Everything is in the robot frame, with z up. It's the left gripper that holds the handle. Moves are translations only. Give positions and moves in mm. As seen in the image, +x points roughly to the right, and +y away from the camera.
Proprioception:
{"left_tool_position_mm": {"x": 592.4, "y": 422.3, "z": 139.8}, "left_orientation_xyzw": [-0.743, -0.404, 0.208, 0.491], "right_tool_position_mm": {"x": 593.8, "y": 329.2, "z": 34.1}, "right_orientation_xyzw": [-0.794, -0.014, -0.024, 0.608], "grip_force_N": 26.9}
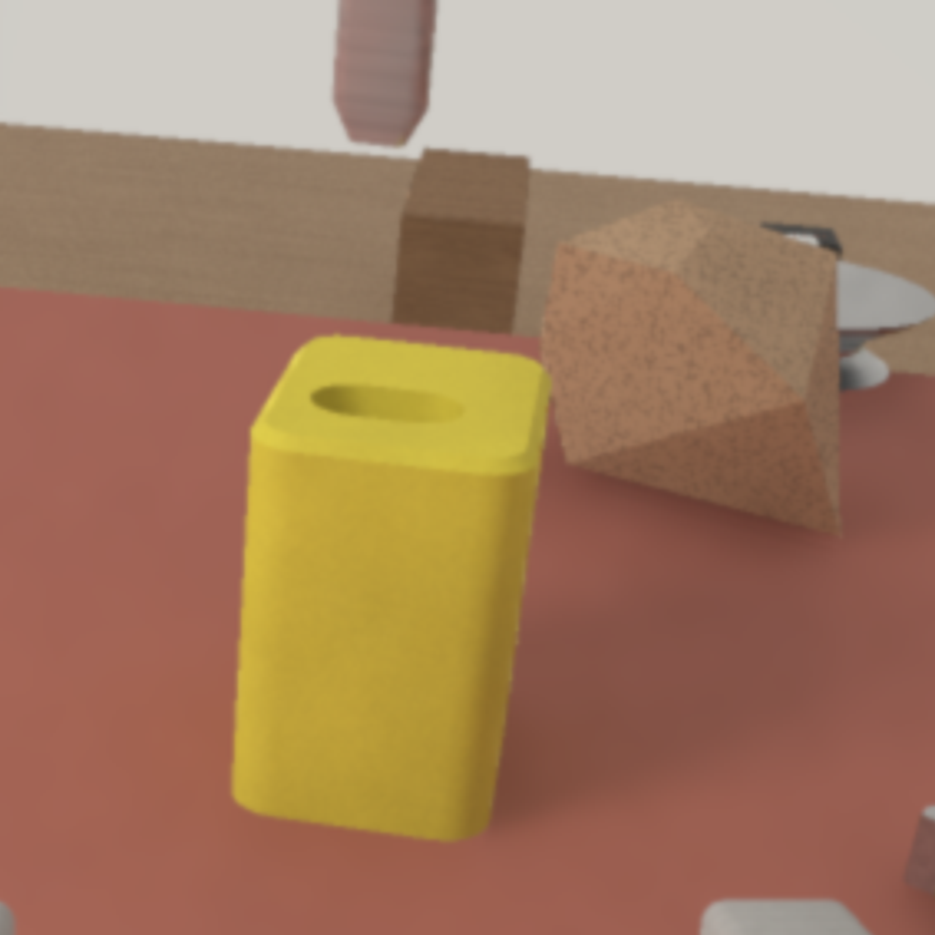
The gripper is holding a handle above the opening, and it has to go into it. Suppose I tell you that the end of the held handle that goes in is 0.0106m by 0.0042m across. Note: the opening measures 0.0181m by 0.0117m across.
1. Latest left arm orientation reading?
[-0.743, -0.404, 0.208, 0.491]
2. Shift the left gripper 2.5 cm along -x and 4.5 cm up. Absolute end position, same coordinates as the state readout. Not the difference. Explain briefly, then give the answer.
Now at {"x": 592.4, "y": 422.3, "z": 139.8}
Move by {"x": -25.0, "y": 0.0, "z": 45.0}
x: 592.4 - 25.0 = 567.4
y: 422.3 + 0.0 = 422.3
z: 139.8 + 45.0 = 184.8
Answer: {"x": 567.4, "y": 422.3, "z": 184.8}
